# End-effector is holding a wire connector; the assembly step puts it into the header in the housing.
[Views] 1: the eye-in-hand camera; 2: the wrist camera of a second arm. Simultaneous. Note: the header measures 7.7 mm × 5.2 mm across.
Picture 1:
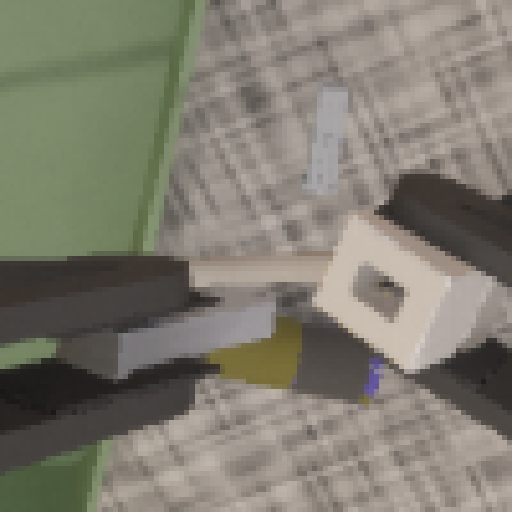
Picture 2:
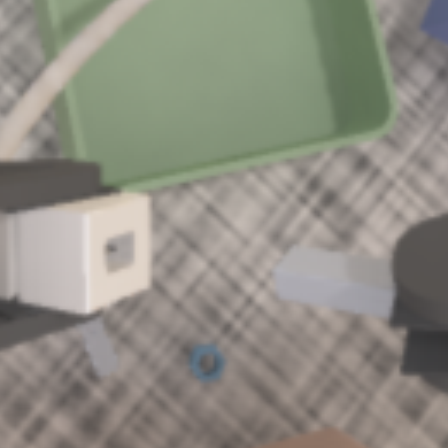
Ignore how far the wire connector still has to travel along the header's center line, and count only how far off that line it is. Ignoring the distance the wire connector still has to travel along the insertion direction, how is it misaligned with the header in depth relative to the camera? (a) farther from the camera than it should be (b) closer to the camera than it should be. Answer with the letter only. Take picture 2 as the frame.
a
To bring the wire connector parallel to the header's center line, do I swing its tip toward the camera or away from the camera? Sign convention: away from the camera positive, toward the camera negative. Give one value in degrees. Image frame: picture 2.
2
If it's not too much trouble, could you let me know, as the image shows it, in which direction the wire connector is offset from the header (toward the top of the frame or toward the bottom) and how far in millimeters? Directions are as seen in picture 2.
Toward the top of the frame, 0.8 mm
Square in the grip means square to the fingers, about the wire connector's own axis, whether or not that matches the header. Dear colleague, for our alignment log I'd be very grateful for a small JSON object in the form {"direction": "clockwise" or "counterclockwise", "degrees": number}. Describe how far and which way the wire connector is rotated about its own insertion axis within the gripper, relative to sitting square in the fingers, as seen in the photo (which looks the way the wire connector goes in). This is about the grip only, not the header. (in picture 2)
{"direction": "clockwise", "degrees": 9}
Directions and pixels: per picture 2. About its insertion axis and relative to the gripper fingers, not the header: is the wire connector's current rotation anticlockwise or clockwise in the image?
clockwise
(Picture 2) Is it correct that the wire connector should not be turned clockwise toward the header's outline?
No
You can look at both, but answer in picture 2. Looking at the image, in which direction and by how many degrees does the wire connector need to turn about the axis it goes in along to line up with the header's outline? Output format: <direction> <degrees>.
clockwise 18
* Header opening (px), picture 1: (378,291)
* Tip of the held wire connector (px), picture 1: (252,311)
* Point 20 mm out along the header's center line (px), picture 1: (293,316)
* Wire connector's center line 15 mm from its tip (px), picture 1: (172,328)
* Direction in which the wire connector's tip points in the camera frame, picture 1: [0.62, 0.04, 0.79]
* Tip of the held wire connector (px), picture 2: (283,271)
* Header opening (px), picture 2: (120,252)
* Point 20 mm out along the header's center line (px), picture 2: (240,270)
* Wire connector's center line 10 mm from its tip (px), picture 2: (354,282)
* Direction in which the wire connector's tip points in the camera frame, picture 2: [-0.84, -0.01, 0.54]
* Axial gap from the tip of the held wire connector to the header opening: 25.1 mm
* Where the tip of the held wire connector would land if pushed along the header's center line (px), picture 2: (131,248)
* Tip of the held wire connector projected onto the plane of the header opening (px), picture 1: (361,280)
